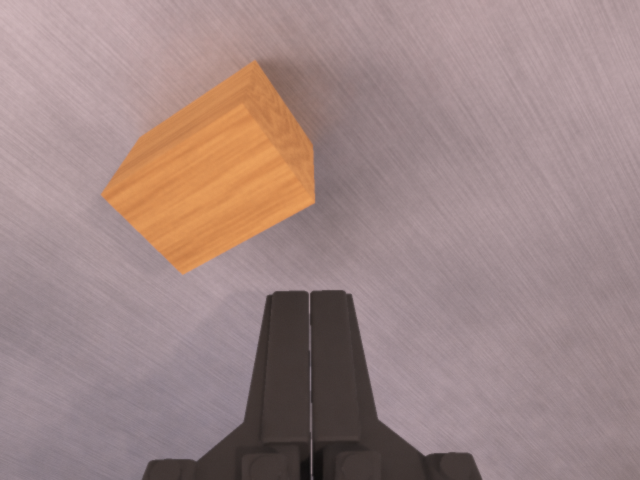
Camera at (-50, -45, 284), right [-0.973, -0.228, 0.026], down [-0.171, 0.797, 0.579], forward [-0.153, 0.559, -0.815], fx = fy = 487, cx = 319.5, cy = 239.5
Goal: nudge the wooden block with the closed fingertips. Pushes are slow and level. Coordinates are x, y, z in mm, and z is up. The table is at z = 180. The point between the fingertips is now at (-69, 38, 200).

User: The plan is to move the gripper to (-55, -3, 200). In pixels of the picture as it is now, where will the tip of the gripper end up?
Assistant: (283, 170)

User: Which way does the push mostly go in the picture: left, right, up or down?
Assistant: up

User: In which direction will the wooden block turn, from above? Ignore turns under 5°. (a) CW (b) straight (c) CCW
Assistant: c

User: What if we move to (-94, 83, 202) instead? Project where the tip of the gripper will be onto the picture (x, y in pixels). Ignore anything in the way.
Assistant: (360, 451)

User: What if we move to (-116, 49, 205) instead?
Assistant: (477, 396)

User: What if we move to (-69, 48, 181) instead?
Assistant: (302, 303)
